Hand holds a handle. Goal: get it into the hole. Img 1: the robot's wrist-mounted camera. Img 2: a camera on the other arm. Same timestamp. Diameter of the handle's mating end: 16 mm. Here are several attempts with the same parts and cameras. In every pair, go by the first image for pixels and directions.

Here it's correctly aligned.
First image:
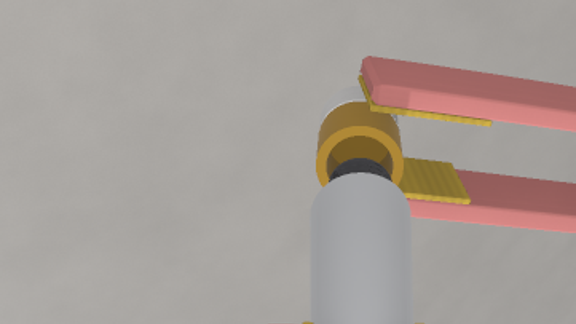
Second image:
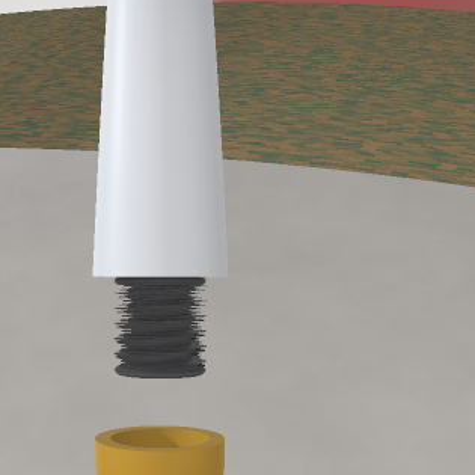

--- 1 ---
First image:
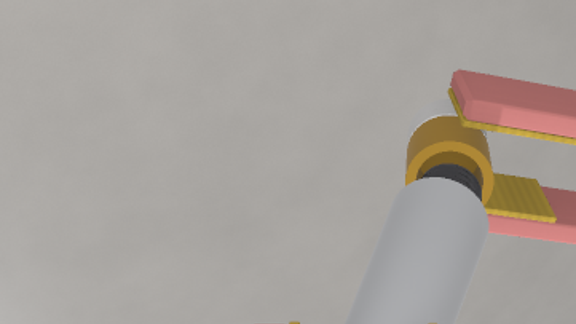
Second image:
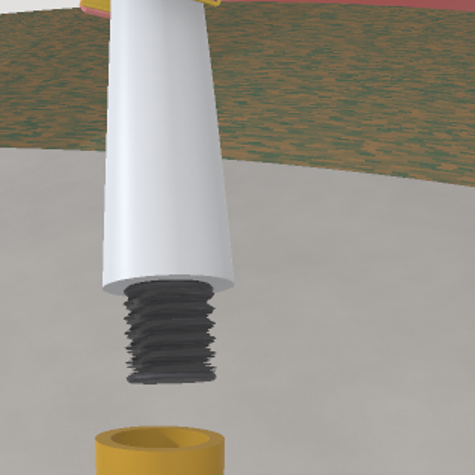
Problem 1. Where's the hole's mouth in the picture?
(449, 182)

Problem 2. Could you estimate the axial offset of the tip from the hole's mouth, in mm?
9.6 mm

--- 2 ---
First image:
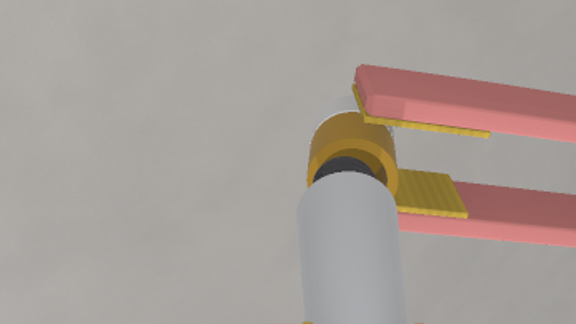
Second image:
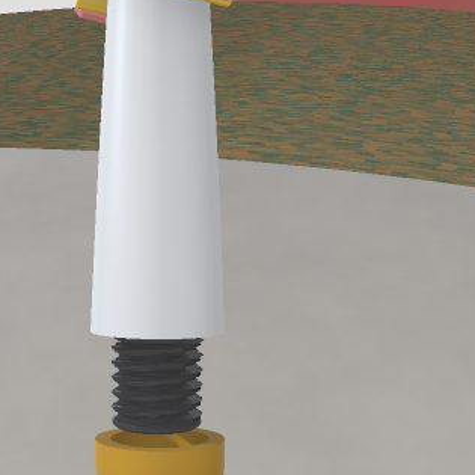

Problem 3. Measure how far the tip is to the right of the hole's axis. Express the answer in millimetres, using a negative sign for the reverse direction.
-2.0

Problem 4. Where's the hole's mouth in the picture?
(352, 180)

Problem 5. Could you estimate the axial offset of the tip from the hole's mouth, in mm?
1.9 mm

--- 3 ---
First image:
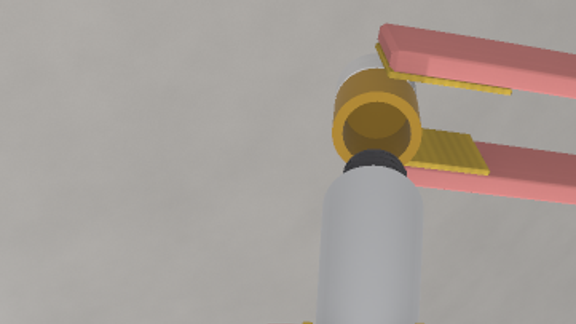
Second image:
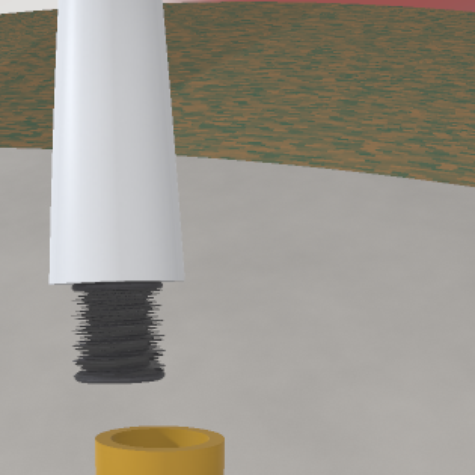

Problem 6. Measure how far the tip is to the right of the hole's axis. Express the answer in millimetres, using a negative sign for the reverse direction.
-0.8

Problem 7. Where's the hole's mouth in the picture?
(376, 133)

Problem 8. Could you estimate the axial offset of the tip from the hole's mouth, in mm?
10.2 mm
